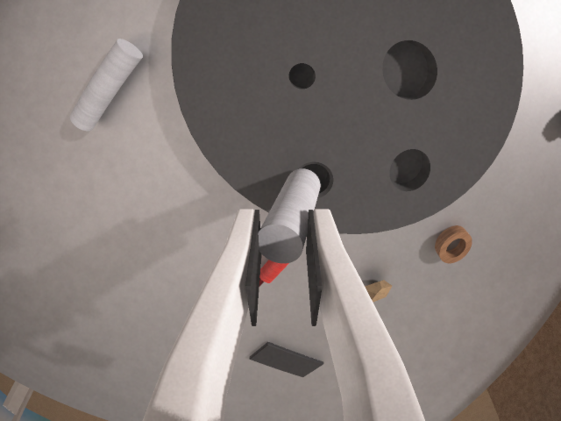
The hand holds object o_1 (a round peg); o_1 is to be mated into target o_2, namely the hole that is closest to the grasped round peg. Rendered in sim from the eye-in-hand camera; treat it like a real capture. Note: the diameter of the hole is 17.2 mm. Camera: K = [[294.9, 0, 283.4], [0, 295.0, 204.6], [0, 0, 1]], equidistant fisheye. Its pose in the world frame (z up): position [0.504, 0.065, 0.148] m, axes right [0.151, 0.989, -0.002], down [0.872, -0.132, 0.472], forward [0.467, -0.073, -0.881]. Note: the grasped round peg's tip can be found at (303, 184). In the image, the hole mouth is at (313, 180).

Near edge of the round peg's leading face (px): (300, 168)
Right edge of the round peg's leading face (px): (320, 183)
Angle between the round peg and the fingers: 14°
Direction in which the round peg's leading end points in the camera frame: [0.22, -0.47, 0.85]
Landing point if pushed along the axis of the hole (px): (302, 181)
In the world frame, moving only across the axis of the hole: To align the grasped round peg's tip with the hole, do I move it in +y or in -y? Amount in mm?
5.3 mm +y
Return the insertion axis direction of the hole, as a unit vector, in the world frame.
[0.00, 0.00, -1.00]
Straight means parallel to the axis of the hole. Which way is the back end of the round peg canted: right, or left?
It's canted left.
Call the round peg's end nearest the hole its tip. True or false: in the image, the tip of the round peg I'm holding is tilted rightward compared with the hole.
True
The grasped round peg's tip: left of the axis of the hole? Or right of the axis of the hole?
Left
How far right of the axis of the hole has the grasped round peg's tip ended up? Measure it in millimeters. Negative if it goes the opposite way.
-5.3
